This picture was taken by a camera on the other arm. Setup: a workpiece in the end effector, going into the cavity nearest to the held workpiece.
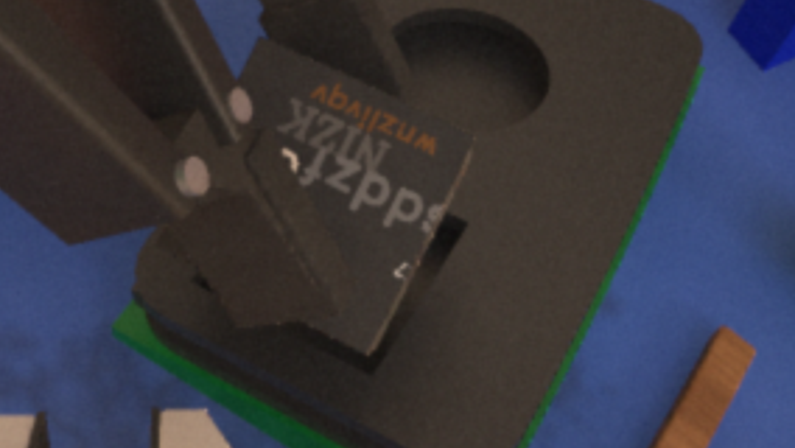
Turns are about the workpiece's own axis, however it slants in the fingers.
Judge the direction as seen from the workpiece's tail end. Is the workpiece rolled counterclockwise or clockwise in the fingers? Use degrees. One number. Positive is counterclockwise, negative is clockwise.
-10
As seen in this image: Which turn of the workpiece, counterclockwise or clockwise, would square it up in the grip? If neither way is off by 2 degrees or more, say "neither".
Counterclockwise
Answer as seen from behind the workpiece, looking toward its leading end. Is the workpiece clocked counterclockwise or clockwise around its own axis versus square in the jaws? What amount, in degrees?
10 degrees clockwise
